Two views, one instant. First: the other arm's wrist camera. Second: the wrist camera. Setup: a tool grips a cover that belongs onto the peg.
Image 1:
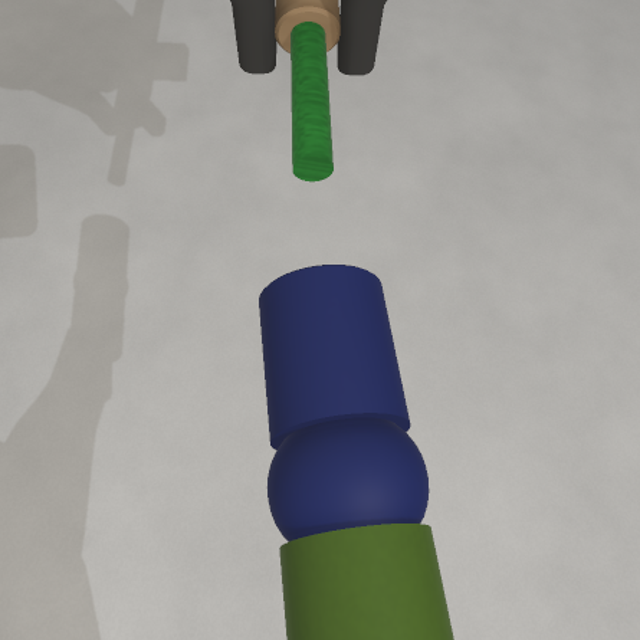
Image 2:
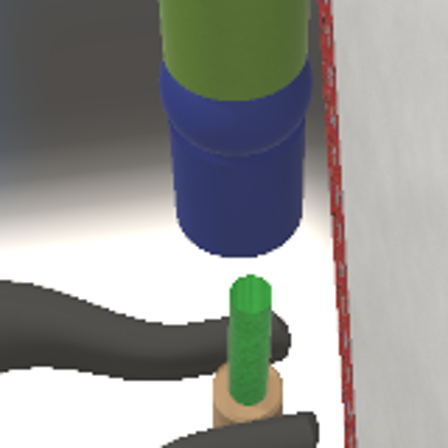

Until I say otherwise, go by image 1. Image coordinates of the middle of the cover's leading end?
(320, 293)
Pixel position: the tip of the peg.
(312, 169)
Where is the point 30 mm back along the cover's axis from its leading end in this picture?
(358, 562)
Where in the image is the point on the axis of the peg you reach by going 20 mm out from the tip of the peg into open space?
(317, 291)
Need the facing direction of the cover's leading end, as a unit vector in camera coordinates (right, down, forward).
[-0.11, -0.80, 0.59]
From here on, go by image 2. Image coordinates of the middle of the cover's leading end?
(239, 209)
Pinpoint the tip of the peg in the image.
(251, 293)
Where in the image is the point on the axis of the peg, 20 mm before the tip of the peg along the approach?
(254, 214)
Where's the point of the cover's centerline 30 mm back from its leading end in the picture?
(234, 34)
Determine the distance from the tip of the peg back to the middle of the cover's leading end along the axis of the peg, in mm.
21 mm
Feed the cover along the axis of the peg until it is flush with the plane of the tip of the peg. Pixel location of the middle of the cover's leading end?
(237, 295)
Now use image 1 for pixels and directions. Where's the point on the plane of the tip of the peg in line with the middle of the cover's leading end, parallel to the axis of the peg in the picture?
(315, 161)
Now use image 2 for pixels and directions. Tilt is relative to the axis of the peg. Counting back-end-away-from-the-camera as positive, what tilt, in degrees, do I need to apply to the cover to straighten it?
-5 degrees
